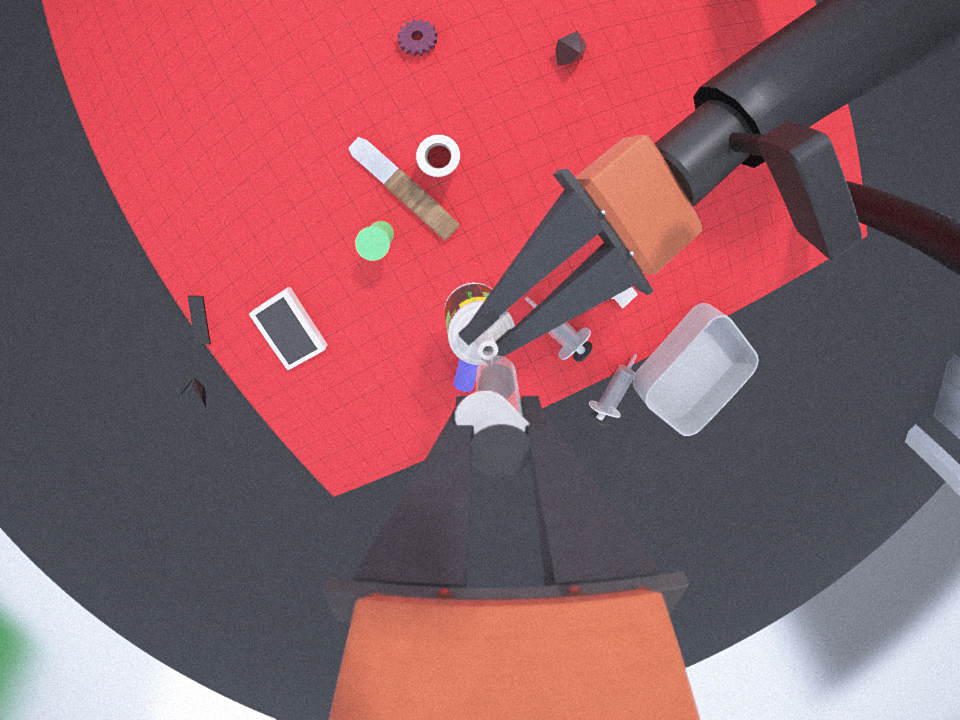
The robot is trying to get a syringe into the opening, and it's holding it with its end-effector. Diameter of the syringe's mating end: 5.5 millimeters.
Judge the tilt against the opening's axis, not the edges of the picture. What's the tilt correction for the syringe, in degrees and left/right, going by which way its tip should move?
7° left
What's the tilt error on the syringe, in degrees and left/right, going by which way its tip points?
7° right
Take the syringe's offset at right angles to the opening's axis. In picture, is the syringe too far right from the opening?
Yes
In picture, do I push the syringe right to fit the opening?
No
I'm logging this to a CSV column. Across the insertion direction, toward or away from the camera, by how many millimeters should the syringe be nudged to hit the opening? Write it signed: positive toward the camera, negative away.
5.6
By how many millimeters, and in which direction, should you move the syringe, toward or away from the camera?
5.6 mm toward the camera
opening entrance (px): (488, 350)
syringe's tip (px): (495, 357)
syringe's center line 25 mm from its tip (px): (496, 376)
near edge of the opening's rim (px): (486, 346)
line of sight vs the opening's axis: 25°
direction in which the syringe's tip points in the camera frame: [0.01, -0.42, 0.91]
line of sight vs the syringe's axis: 25°
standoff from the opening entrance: 1.2 mm
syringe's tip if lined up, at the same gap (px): (488, 351)
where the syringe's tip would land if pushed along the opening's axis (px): (494, 357)
